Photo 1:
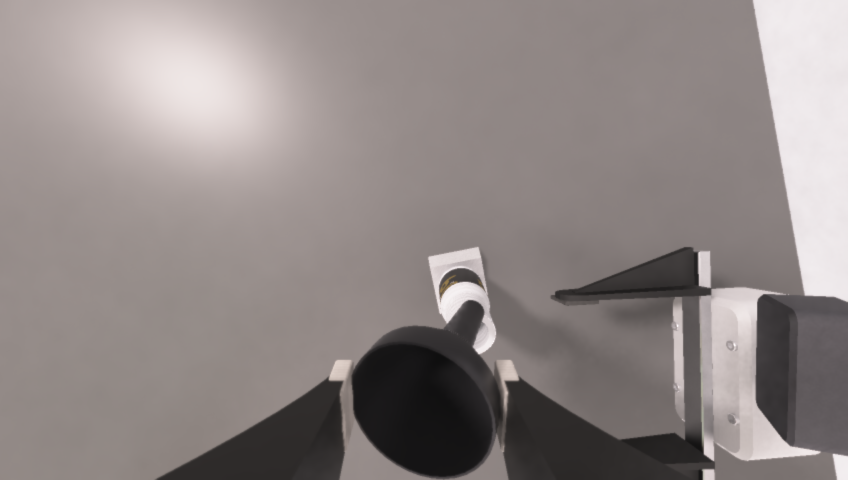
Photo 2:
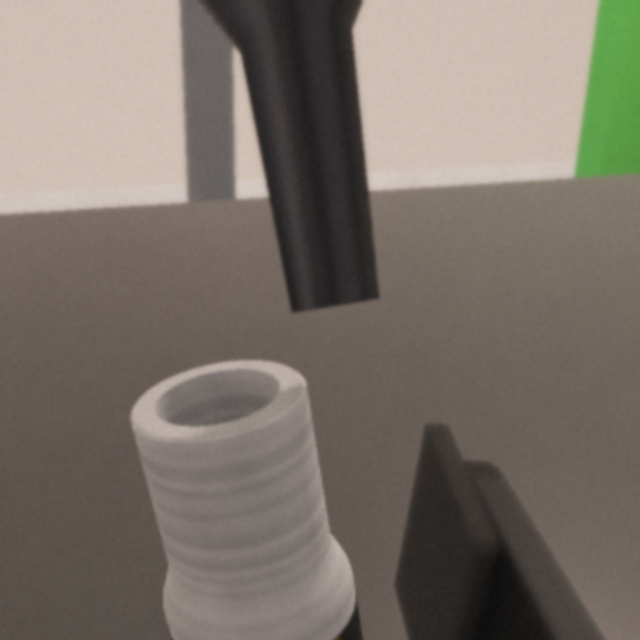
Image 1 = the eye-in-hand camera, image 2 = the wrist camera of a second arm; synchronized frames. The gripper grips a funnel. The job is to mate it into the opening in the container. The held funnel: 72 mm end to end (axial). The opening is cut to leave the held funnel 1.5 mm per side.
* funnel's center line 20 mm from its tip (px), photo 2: [312, 152]
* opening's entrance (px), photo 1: [472, 334]
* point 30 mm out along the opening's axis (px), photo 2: [171, 176]
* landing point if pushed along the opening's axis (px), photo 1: [469, 302]
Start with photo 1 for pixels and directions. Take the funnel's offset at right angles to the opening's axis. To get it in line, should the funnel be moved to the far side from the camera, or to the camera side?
To the far side from the camera, 17.4 mm.
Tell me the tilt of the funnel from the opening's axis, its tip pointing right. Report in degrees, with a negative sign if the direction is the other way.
20
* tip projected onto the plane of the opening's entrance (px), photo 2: [344, 371]
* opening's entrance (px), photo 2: [217, 396]
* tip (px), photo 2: [335, 305]
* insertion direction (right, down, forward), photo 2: [0.19, 0.89, 0.42]
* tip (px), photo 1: [472, 311]
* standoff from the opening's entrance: 9.6 mm
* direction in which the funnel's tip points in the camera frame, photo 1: [0.35, -0.24, 0.91]
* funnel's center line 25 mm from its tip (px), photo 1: [458, 336]
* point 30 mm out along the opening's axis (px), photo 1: [480, 369]
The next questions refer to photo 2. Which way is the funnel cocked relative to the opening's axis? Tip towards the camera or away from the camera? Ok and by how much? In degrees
20° towards
